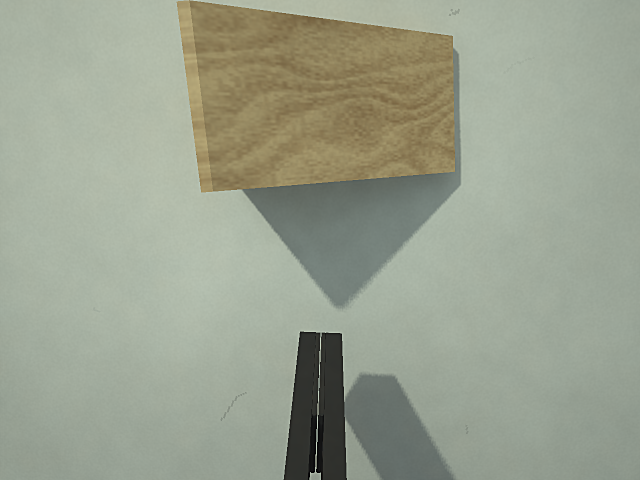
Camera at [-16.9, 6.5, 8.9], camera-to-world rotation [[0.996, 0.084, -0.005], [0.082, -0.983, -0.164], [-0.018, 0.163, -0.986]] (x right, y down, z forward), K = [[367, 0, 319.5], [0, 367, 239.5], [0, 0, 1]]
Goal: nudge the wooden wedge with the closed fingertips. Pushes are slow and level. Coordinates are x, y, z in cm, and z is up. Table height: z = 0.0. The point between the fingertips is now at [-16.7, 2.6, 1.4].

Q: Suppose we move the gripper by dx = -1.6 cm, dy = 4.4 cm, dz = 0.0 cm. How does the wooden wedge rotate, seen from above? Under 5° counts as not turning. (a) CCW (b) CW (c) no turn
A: b

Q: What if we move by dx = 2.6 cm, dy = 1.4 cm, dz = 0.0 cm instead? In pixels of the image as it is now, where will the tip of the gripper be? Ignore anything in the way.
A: [446, 311]

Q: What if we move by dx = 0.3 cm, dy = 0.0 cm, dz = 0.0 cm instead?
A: [334, 362]
